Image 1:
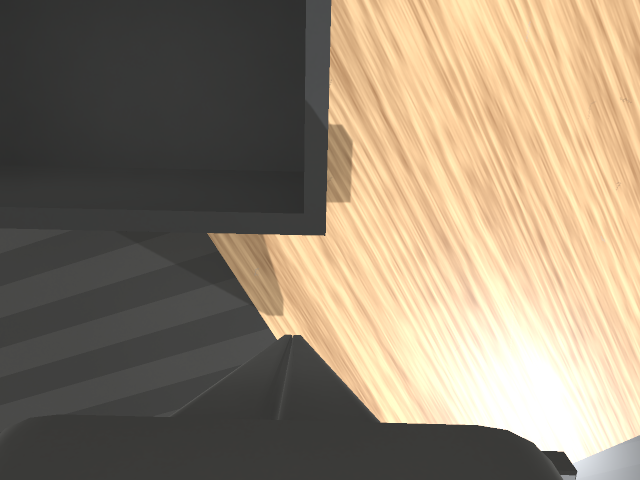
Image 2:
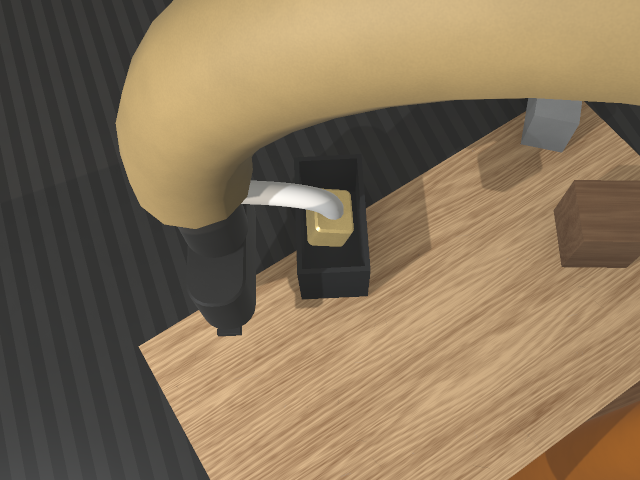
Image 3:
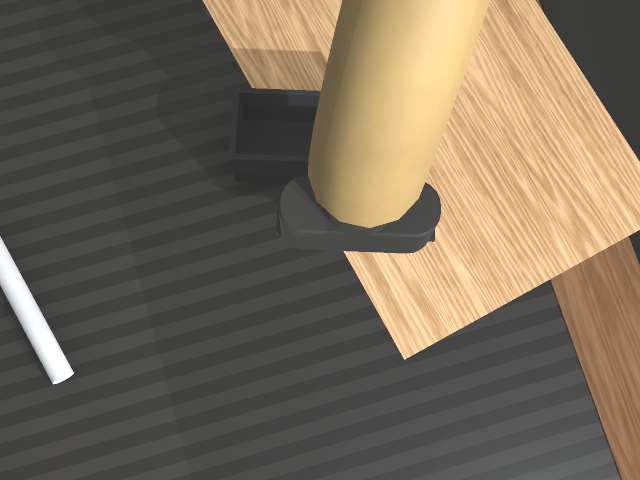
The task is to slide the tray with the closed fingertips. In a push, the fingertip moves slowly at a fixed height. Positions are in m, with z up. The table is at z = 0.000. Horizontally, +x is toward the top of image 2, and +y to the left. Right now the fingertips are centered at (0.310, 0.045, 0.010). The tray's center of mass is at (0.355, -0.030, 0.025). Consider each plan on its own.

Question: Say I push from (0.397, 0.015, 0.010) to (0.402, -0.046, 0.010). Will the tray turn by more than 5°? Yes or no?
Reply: Yes

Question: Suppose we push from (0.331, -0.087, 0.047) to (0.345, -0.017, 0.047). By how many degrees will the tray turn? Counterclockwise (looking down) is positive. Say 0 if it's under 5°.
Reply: -24

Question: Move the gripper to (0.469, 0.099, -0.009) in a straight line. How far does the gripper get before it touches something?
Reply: About 0.088 m

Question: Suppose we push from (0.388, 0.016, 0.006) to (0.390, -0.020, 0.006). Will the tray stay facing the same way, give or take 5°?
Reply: No

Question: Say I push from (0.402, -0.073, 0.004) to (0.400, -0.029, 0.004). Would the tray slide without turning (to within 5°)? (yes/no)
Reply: no

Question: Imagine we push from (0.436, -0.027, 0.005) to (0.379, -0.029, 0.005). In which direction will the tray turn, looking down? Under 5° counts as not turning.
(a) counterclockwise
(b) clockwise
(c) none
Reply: c
